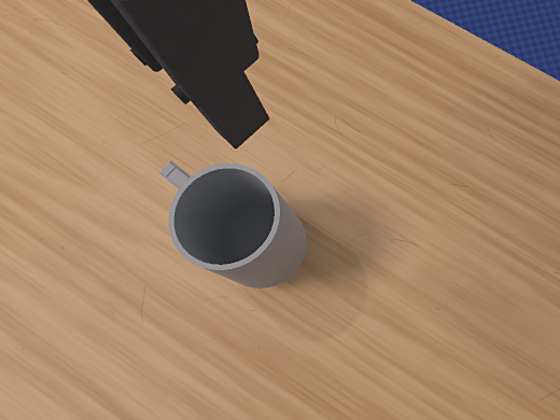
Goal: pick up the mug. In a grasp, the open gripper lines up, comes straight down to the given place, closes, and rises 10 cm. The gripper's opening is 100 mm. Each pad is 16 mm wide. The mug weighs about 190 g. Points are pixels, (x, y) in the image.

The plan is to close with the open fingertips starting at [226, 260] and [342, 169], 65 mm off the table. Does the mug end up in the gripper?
No.
